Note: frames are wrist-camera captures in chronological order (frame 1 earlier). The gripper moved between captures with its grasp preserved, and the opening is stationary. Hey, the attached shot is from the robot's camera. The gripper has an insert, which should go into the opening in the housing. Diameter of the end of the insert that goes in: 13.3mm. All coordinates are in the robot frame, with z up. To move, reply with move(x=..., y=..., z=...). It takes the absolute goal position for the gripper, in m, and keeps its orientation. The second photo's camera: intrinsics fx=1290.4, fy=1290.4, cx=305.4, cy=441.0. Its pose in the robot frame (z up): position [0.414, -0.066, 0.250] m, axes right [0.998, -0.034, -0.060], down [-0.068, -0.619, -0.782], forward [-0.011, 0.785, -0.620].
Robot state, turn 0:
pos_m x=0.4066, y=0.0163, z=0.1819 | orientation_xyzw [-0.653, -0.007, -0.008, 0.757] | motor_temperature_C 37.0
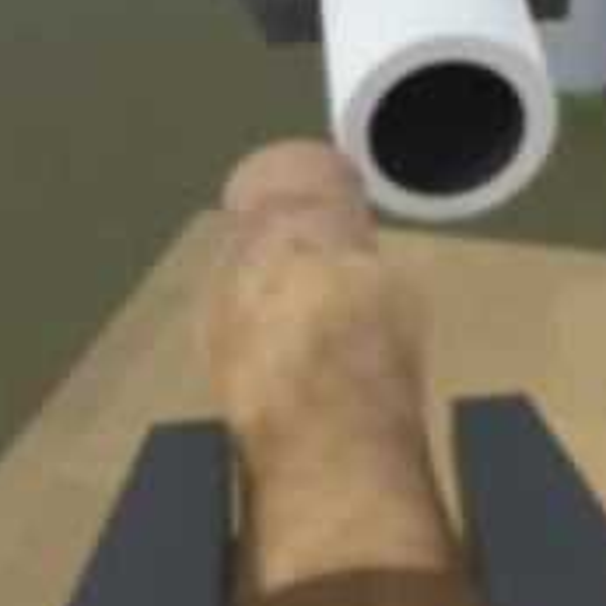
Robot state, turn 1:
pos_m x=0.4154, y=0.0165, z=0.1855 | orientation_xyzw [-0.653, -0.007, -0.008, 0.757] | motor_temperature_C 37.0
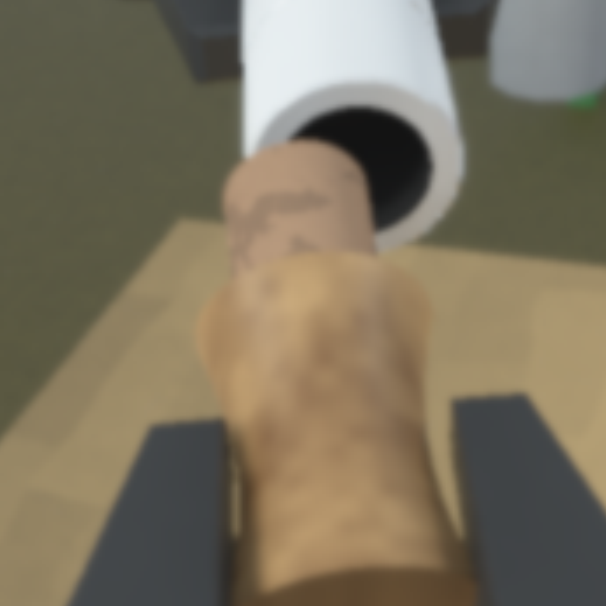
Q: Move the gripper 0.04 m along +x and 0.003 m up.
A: move(x=0.4554, y=0.0165, z=0.1885)

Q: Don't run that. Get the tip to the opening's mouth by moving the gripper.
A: move(x=0.4213, y=0.0196, z=0.1852)
